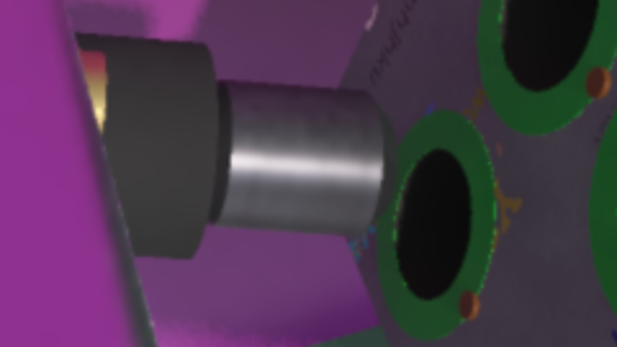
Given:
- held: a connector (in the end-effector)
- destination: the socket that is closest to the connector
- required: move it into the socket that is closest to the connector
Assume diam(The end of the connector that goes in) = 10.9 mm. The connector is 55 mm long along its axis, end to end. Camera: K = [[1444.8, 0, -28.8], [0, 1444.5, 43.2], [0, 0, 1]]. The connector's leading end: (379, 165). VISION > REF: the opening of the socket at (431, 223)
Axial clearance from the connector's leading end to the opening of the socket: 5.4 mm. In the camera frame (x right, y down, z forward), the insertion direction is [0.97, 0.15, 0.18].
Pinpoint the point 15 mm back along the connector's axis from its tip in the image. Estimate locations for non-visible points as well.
(180, 149)
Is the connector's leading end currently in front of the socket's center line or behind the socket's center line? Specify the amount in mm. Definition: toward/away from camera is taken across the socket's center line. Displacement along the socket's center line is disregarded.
In front, 1.2 mm
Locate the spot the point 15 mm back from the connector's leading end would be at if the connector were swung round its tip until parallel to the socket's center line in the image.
(188, 137)
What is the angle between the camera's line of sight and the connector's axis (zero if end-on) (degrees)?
71°
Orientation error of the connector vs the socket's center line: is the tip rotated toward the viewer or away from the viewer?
Toward
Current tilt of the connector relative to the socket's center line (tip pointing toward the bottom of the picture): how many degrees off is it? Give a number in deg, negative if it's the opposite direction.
-4
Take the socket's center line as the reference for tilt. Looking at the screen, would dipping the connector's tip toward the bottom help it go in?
Yes
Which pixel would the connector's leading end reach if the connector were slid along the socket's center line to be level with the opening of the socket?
(445, 174)
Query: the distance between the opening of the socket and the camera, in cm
11.5 cm
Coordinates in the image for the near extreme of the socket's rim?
(471, 231)
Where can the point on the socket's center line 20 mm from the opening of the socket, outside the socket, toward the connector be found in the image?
(181, 189)
